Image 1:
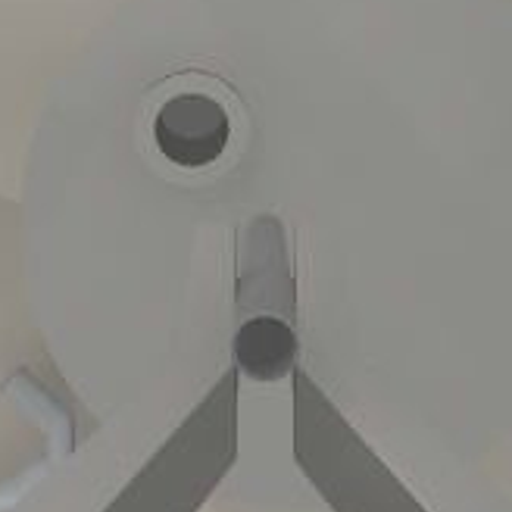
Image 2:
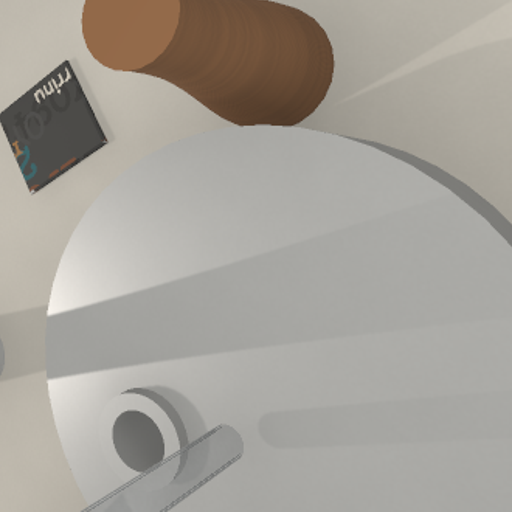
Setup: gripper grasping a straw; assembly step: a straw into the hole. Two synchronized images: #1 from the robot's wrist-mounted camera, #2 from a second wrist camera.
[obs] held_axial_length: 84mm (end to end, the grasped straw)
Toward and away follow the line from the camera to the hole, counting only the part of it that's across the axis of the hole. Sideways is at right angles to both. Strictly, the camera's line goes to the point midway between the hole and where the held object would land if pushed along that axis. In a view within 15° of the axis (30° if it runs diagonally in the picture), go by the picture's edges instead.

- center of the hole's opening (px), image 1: (191,129)
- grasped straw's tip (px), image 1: (265,232)
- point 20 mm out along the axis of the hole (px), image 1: (191,149)
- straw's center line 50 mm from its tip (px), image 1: (265,284)
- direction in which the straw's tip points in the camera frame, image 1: [0.00, 0.01, 1.00]
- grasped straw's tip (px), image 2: (227,442)
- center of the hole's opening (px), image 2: (137,441)
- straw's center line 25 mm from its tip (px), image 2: (142,500)
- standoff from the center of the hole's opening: 1.9 mm
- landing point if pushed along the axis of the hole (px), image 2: (232,438)
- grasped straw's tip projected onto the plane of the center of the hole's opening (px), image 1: (264,230)

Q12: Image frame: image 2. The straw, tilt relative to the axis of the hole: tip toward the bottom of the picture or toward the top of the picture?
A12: down

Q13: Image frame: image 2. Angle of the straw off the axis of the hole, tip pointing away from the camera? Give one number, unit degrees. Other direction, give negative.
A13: -5

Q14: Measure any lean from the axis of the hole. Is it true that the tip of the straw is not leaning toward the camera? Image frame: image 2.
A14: No

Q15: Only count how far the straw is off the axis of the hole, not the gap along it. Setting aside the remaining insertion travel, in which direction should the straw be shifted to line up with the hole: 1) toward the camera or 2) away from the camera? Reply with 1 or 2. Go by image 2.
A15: 2

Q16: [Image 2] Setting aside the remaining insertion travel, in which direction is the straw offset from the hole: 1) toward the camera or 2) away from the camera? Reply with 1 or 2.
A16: 1
